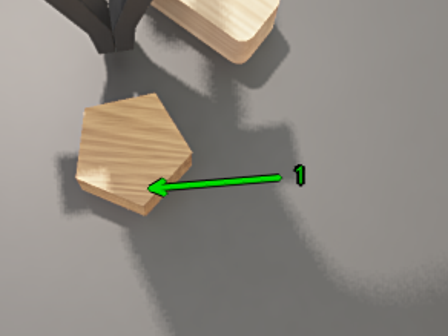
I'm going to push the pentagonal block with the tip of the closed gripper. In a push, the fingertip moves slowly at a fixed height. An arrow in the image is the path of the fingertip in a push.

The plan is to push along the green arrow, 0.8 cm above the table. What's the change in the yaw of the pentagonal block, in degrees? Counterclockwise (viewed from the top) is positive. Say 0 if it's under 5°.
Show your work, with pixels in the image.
The push goes from (278, 177) to (151, 188).
In the image, it goes mostly left.
The center of mass is at (131, 153).
The push's line passes below the center of mass.
Pushing left, below the center of mass, turns it clockwise.
Answer: -24
